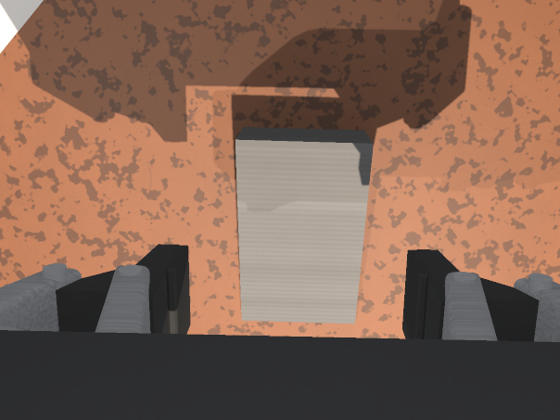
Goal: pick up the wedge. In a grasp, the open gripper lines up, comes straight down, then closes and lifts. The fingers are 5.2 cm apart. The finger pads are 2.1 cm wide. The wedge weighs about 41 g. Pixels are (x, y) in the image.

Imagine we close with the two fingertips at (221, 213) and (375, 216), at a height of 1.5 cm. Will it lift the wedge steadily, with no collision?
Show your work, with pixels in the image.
Way in: clear.
The fingers overlap it by 0.5 cm from their tips.
Width at the pads: 4.2 cm
Once gripped, the pads press on it head-on.
Weight: about 41 g
Center of mass: (301, 209), 0.2 cm horizontally from the middle of where it's gripped
The pads can hold that.
Answer: Yes.
